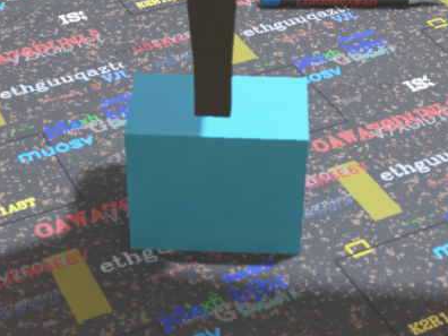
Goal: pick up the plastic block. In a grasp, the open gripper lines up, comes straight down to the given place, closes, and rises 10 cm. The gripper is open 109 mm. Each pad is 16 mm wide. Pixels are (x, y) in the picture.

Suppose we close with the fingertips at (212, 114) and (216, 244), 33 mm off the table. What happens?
It's held firmly, and lifts cleanly.
